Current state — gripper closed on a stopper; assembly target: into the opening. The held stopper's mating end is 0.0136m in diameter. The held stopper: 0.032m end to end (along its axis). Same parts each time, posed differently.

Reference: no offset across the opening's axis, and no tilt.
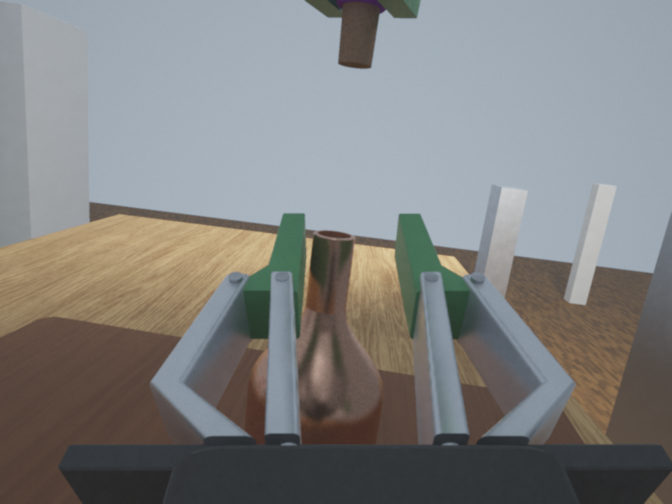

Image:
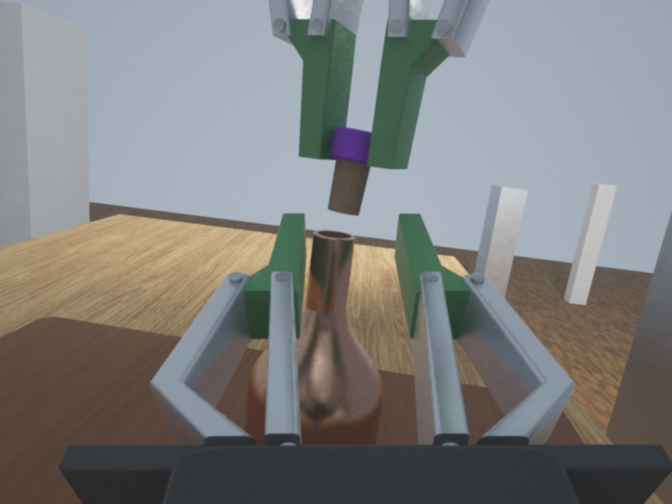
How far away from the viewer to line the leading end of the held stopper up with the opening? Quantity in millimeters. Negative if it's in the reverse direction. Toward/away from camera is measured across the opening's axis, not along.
4.8
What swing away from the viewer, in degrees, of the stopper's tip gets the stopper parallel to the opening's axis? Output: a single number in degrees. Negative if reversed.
3
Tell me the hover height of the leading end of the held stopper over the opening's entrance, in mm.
10.3

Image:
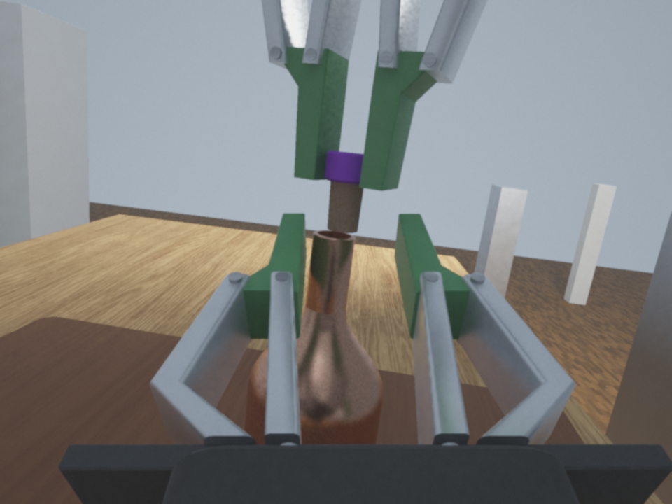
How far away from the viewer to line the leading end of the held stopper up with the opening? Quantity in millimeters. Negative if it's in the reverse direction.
-2.5
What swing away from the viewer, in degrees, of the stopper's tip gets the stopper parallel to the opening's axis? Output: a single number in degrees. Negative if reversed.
1
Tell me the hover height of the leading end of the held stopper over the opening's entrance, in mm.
1.9

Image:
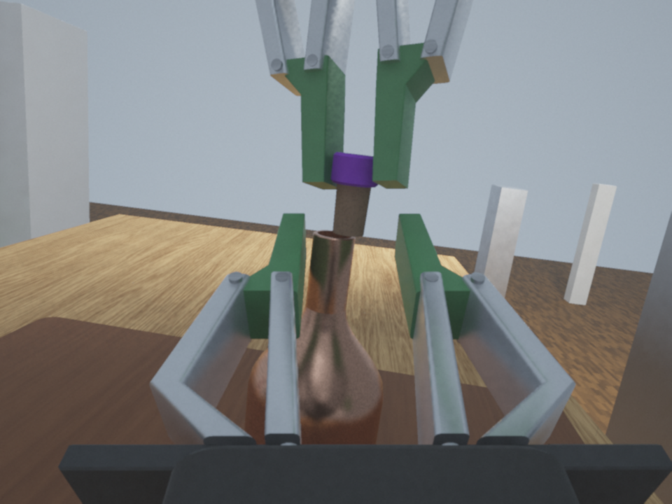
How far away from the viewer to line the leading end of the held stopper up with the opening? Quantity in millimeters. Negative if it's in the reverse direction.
1.4
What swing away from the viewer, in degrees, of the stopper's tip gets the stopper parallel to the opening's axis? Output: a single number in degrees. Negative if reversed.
0
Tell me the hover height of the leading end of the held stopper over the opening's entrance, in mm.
1.5

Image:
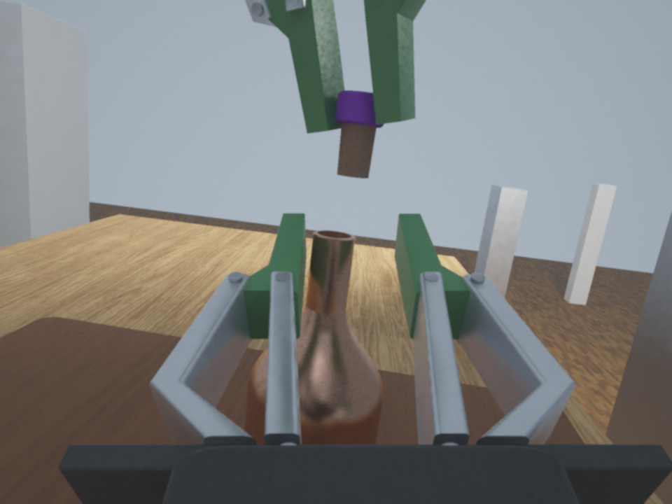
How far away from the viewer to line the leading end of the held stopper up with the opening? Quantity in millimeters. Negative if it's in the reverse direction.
-1.0
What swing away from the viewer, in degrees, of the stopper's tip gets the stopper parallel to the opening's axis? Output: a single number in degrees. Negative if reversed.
0
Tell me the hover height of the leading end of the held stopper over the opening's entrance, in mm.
24.3

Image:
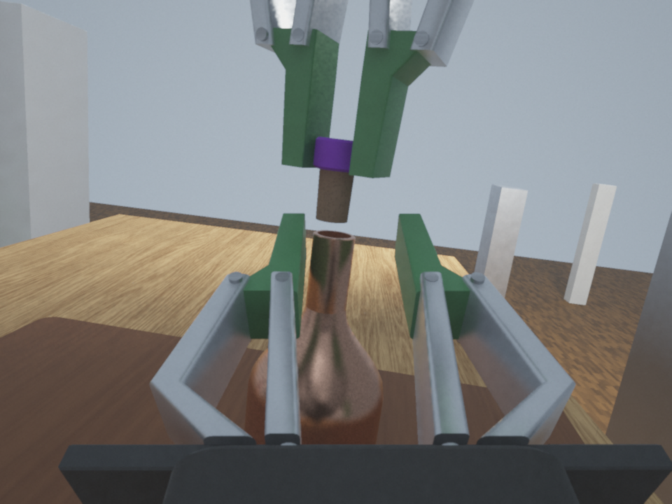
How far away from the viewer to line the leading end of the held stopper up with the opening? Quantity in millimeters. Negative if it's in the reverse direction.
3.8
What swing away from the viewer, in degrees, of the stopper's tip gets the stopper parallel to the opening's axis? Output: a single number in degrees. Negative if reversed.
0
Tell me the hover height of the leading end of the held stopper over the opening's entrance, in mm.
6.4
